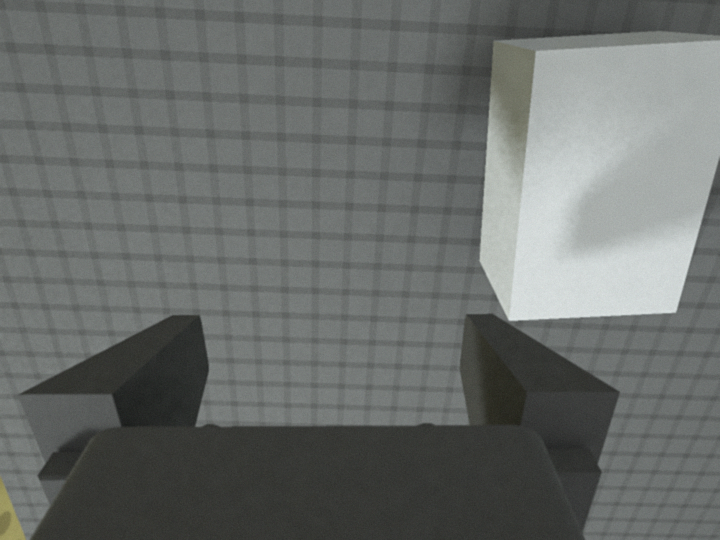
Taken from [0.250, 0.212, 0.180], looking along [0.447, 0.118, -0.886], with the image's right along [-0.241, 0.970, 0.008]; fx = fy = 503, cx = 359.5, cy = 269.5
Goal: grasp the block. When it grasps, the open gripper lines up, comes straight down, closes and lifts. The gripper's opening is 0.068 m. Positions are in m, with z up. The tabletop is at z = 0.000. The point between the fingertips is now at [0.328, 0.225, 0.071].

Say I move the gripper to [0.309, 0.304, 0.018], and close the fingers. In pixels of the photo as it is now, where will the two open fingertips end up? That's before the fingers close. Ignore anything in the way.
[471, 255] and [659, 254]

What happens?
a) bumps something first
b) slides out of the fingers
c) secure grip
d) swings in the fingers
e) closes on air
c

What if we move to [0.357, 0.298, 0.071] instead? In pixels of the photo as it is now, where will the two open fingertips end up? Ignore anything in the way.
[435, 465] and [655, 463]

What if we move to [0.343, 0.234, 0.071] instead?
[232, 393] and [474, 392]

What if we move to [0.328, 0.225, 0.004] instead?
[251, 238] and [429, 238]
